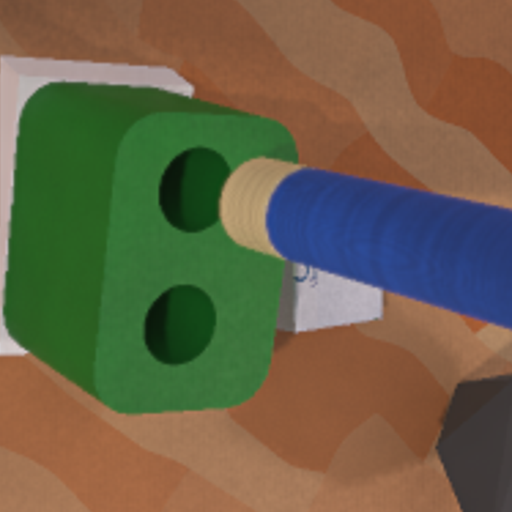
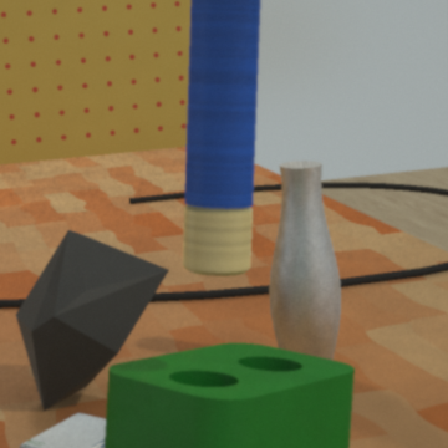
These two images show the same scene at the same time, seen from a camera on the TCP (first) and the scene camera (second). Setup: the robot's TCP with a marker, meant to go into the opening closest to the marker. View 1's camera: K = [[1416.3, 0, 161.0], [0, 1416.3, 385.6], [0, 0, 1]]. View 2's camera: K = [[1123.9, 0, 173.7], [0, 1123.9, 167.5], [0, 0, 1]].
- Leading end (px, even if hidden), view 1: (255,202)
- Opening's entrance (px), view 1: (196,190)
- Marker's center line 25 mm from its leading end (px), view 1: (347,226)
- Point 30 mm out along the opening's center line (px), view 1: (291,225)
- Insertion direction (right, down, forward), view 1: [-0.48, -0.30, 0.82]
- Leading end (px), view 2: (216,270)
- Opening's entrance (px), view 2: (203,378)
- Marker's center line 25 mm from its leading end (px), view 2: (220,153)
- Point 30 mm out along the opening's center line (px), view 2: (212,241)
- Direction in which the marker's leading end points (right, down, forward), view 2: [-0.03, 0.99, 0.10]
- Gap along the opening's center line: 24 mm
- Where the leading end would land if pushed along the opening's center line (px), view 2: (209,383)
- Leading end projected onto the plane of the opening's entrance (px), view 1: (180,175)
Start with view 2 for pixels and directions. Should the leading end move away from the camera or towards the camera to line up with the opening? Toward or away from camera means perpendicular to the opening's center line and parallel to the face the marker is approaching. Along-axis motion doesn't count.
Away
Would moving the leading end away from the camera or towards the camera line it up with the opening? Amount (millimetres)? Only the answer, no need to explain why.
4 mm away
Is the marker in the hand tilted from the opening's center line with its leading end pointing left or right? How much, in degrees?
1° right
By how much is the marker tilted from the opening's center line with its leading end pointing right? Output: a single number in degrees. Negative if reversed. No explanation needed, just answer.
1
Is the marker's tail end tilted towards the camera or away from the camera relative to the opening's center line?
Towards
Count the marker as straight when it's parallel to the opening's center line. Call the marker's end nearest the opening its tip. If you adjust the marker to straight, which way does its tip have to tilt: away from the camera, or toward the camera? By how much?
Toward the camera, 3 degrees
